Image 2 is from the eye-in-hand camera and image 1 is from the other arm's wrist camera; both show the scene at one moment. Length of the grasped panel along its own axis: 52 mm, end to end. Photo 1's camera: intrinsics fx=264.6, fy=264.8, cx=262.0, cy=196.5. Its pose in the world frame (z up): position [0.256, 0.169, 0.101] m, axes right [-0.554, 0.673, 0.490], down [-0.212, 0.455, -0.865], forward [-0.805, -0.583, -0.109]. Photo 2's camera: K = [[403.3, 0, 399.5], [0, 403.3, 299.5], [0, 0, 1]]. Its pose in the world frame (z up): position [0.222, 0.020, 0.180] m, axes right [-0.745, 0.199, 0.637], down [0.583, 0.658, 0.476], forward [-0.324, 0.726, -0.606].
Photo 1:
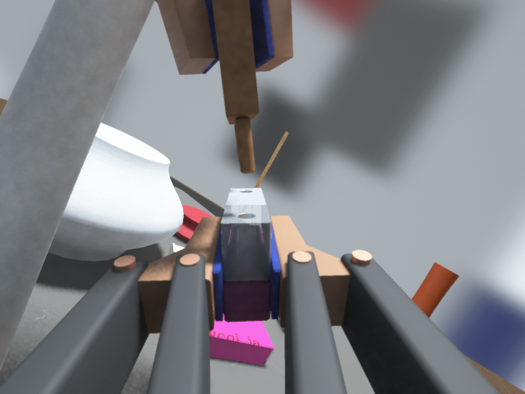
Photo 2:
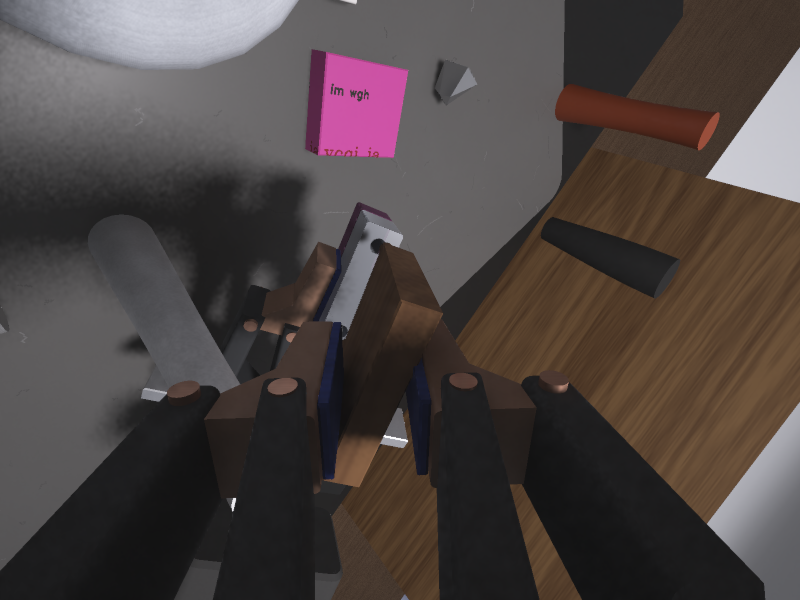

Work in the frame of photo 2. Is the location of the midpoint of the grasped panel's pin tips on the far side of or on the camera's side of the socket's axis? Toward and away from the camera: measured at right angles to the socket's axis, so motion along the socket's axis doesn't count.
camera's side

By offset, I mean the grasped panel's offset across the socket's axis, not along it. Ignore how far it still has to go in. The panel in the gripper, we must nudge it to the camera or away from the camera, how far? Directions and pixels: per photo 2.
Away from the camera, 2.5 mm.

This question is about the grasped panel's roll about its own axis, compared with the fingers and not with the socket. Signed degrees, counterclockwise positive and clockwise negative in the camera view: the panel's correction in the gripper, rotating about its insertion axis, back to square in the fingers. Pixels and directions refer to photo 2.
21.6°

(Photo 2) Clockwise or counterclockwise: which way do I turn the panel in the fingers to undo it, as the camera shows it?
counterclockwise

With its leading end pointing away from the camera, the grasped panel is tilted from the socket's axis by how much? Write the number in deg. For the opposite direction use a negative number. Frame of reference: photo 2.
3.3

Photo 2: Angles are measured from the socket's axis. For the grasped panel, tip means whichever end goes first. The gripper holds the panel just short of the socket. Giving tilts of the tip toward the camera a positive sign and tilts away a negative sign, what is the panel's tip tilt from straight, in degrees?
-3.3°

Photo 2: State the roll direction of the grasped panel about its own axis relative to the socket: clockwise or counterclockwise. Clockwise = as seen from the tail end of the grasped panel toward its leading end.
counterclockwise

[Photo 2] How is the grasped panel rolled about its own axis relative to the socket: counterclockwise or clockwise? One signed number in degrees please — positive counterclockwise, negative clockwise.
2.5

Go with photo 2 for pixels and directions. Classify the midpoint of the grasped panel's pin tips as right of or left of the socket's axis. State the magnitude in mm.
right, 1.8 mm
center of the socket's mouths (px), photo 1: (246, 201)
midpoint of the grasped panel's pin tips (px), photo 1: (245, 166)
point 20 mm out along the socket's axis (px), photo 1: (245, 140)
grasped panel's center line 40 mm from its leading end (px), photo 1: (231, 35)
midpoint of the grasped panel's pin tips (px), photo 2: (366, 297)
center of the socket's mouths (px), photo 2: (358, 290)
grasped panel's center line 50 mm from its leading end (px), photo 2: (377, 398)
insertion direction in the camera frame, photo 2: [-0.21, -0.43, 0.88]
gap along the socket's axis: 11.4 mm
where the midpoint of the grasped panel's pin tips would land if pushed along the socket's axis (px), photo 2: (361, 283)
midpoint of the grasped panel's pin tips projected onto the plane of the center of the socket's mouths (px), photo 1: (245, 199)

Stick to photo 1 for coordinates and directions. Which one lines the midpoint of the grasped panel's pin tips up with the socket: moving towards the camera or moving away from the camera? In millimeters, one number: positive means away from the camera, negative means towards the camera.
-3.0

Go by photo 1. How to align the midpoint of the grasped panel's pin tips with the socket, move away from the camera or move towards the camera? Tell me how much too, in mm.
towards, 3.0 mm
